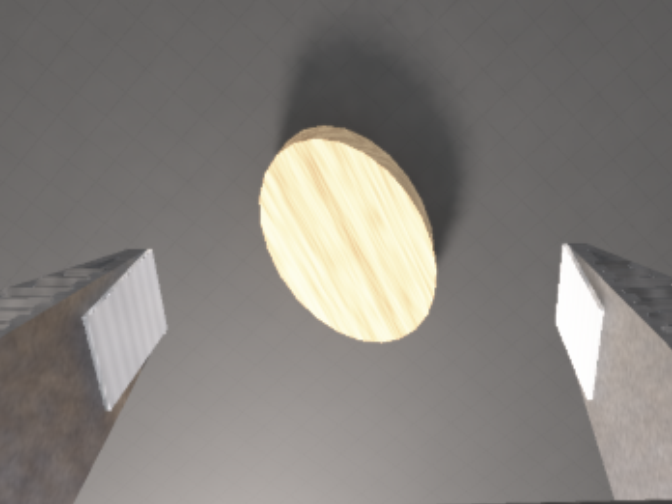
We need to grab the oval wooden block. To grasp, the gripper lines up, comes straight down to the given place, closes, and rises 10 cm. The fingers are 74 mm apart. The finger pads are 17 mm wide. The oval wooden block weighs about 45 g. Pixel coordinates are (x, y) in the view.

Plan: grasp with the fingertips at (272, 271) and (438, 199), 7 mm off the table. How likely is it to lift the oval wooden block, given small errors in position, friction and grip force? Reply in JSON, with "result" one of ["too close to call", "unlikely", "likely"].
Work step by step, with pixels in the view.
Way in: clear.
The fingers overlap it by 10 mm from their tips.
Width at the pads: 59 mm
Once gripped, the pads press on it head-on.
Weight: about 45 g
Center of mass: (353, 237), 0 mm horizontally from the middle of where it's gripped
The pads can hold that.
Answer: {"result": "likely"}
